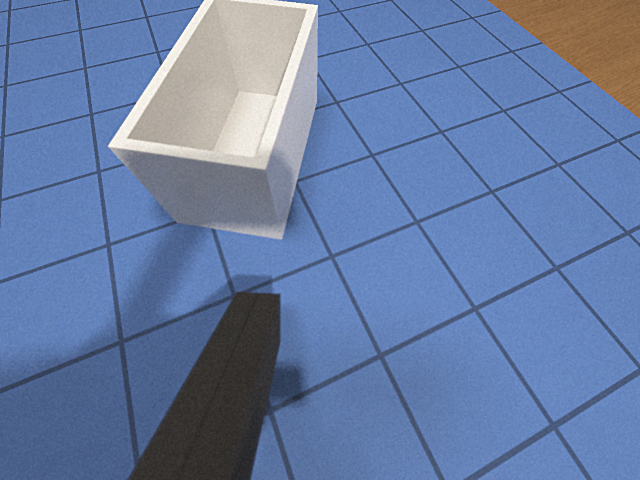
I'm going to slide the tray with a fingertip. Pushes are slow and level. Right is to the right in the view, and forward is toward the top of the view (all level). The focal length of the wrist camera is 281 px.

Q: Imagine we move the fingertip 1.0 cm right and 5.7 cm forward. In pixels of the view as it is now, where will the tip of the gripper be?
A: (295, 184)

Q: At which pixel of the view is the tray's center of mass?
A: (247, 123)

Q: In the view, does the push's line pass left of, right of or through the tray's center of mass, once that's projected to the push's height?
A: Right of it

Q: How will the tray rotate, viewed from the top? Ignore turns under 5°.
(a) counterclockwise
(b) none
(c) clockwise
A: a

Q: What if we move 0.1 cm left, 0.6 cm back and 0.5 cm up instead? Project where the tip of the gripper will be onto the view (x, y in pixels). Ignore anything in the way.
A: (250, 331)
